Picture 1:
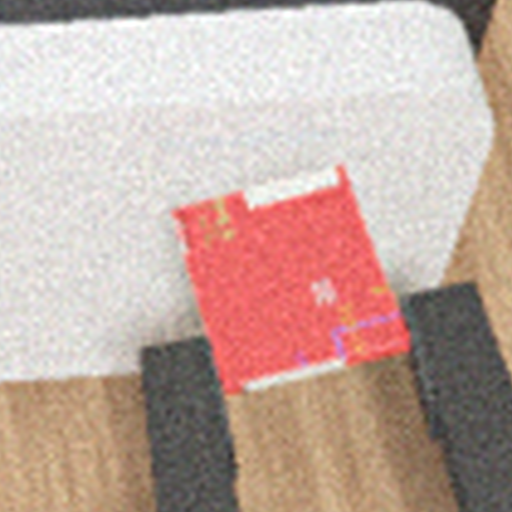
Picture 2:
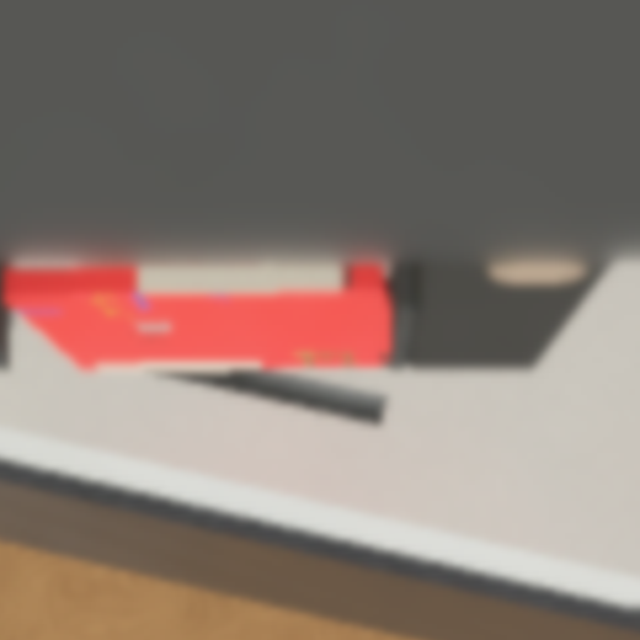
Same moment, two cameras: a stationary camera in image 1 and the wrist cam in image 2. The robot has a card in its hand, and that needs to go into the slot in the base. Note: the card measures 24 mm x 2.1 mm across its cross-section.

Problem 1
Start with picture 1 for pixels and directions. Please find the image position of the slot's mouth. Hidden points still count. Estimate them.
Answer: [251, 140]
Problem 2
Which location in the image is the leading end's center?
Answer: [257, 190]
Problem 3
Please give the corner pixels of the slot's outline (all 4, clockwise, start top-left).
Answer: [165, 139], [340, 128], [336, 140], [163, 151]
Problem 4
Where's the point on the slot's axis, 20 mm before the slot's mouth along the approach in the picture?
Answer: [278, 253]
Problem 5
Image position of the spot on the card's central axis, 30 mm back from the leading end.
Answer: [313, 357]
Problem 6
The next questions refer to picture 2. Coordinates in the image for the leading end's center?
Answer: [241, 355]
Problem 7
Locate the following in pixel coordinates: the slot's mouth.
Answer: [233, 376]
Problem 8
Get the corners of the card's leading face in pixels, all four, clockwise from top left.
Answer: [82, 343], [400, 340], [401, 367], [82, 371]
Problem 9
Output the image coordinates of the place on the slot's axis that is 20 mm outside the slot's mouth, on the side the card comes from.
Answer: [224, 319]
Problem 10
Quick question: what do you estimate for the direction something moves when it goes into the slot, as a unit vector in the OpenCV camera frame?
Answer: [0.00, 0.22, 0.97]
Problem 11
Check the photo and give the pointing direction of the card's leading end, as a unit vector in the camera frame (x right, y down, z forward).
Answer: [0.06, 0.16, 0.98]
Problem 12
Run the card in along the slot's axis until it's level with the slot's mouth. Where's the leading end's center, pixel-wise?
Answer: [244, 379]
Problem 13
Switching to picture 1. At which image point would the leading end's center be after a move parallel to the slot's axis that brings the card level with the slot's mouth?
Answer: [245, 140]
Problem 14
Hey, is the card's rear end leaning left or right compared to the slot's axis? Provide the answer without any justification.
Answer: right
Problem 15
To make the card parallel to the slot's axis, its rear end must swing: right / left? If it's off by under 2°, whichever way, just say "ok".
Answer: left
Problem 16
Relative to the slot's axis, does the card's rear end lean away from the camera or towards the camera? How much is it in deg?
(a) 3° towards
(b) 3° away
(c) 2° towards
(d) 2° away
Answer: a
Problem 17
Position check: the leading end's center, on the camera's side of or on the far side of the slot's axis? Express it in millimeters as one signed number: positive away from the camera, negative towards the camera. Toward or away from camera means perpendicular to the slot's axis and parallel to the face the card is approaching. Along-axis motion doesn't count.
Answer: -0.3
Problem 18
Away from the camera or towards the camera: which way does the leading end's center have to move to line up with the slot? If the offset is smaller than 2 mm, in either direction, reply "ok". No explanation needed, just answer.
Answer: ok
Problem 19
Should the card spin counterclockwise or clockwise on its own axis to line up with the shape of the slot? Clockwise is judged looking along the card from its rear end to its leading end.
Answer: clockwise
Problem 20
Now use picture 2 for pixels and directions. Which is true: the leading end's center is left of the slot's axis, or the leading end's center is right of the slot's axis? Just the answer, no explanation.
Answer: right
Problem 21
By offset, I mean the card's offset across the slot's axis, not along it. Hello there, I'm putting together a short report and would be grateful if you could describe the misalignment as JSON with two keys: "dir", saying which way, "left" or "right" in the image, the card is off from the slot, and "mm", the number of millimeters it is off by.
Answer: {"dir": "right", "mm": 0.9}
